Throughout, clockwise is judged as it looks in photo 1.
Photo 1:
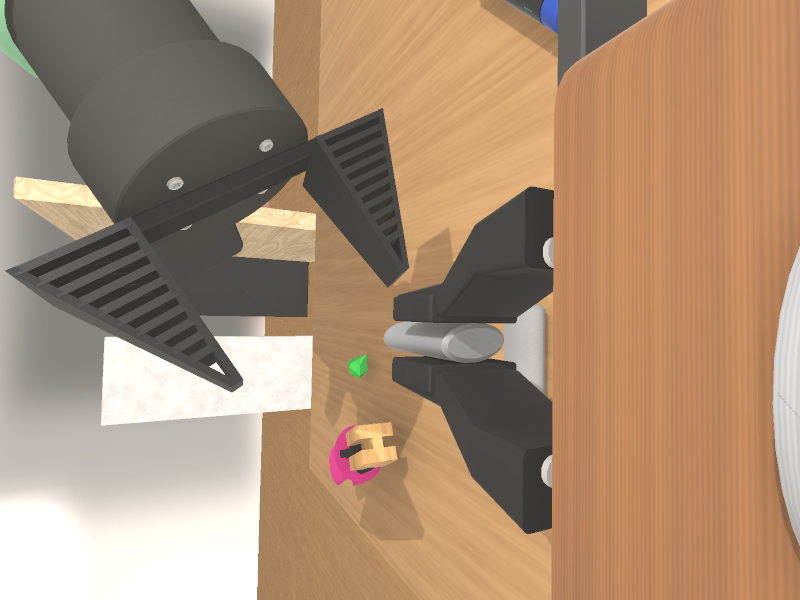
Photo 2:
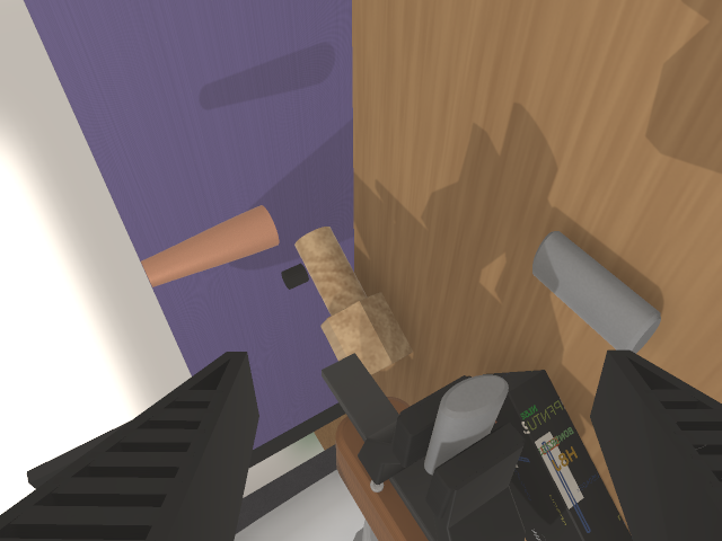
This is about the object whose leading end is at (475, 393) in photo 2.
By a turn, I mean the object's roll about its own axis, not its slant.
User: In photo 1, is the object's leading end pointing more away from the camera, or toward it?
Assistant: Away
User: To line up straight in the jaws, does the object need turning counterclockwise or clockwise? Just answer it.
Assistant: Clockwise
